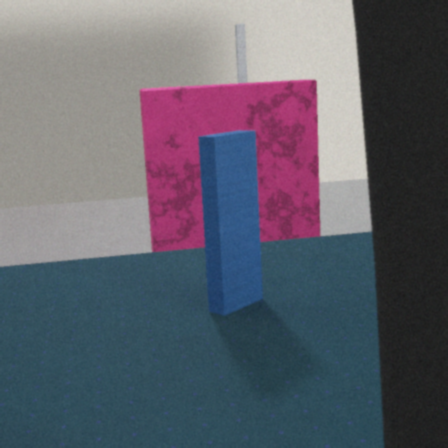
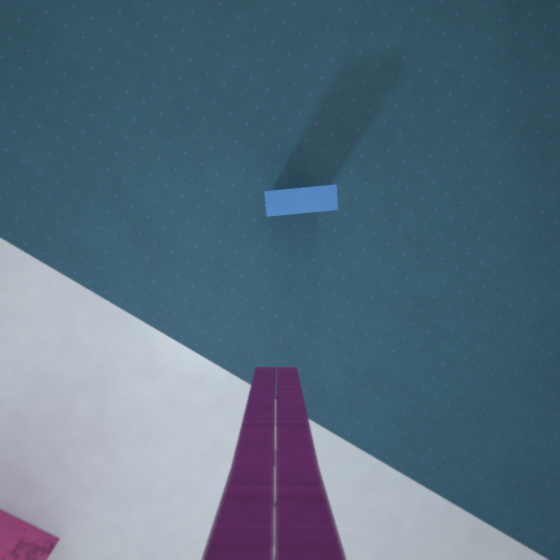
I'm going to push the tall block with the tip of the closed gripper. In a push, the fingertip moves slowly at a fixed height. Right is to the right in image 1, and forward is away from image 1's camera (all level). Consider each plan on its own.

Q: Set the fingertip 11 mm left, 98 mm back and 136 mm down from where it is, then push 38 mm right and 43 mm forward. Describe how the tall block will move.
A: It starts to tip over.

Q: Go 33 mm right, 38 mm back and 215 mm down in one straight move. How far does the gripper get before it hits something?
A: About 179 mm
